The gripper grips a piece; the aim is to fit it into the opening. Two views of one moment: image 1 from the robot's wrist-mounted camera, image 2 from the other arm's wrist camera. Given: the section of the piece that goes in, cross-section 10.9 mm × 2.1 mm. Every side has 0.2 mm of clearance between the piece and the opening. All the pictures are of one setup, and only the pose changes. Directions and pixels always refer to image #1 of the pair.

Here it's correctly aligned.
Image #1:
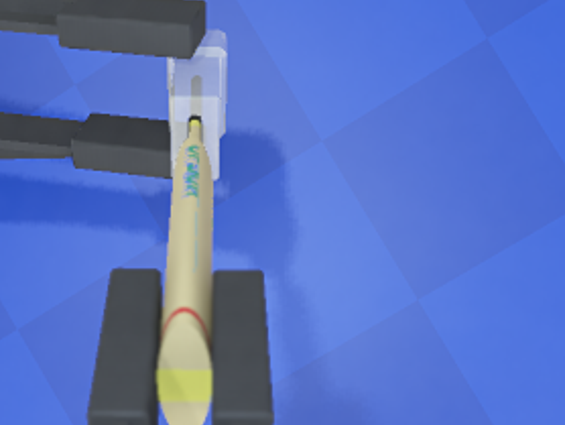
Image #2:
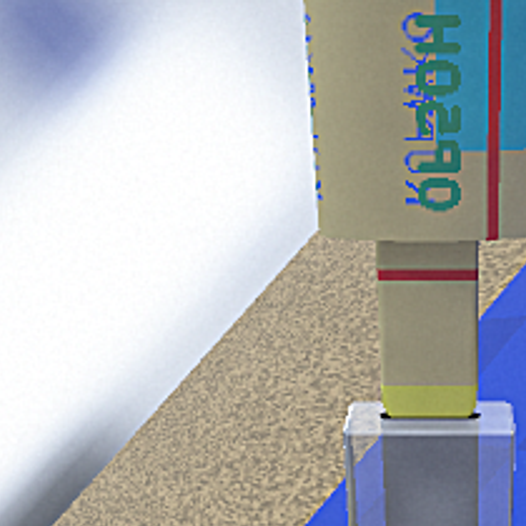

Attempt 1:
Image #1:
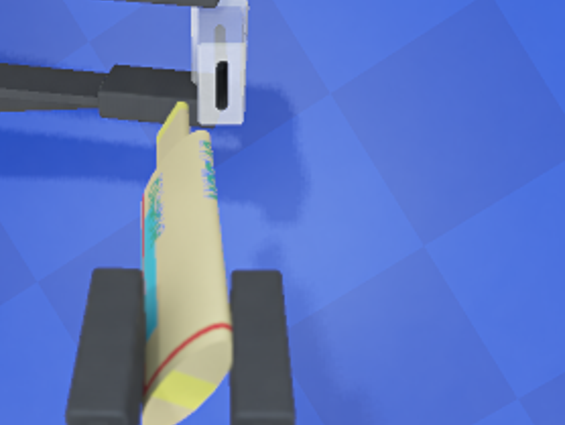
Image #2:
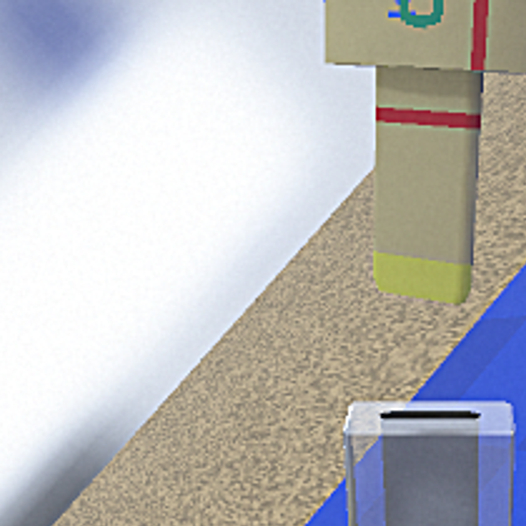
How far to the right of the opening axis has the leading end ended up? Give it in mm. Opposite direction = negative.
-10.8
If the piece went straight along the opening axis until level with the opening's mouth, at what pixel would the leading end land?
[172, 84]
